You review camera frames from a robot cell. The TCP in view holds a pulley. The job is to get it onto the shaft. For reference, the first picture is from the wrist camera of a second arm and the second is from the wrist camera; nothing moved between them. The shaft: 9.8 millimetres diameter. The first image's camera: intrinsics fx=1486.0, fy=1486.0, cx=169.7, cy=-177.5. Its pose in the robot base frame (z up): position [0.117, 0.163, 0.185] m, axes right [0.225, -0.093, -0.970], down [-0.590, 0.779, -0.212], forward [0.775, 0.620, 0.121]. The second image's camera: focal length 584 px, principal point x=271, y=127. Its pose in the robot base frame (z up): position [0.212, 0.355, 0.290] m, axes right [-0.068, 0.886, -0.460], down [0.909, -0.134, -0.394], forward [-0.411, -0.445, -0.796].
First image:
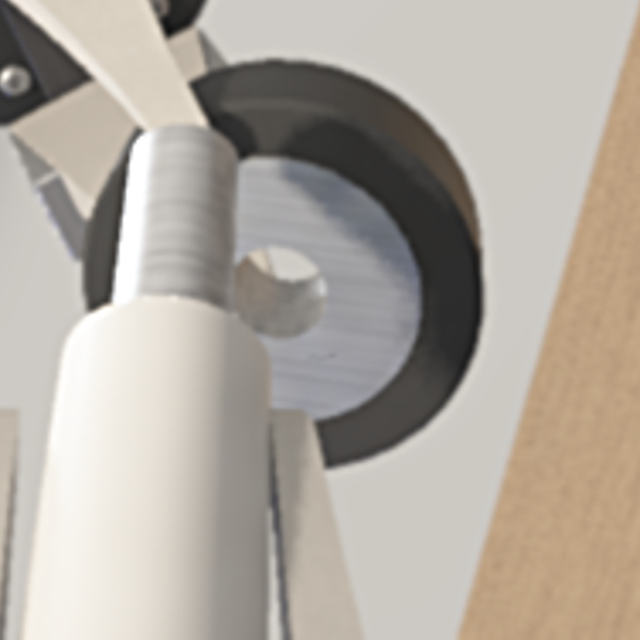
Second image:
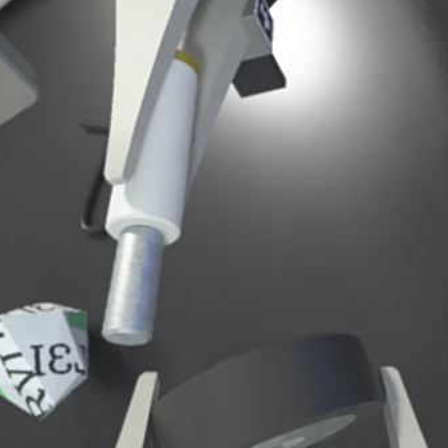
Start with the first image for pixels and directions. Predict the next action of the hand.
Swing the pulley's tail end 7° left and 19° closer to the camera, pivoting on its leading end. Move the pulley 9.4 mm left and 24.7 mm closer to the camera. Then guide it straight on.
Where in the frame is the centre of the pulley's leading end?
x=277, y=293
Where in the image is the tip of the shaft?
x=186, y=158
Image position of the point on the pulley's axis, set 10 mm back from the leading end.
x=286, y=248
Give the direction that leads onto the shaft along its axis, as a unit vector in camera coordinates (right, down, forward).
[-0.07, 0.51, -0.86]
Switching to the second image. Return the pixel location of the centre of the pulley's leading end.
x=257, y=378
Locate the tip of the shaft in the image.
x=126, y=339
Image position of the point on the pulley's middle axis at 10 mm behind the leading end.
x=274, y=433
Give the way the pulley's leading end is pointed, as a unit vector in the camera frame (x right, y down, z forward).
[-0.33, -0.77, 0.55]
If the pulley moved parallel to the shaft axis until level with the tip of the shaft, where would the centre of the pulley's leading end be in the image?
x=258, y=341
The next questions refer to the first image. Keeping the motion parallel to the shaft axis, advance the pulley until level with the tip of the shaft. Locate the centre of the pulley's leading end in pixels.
x=276, y=348
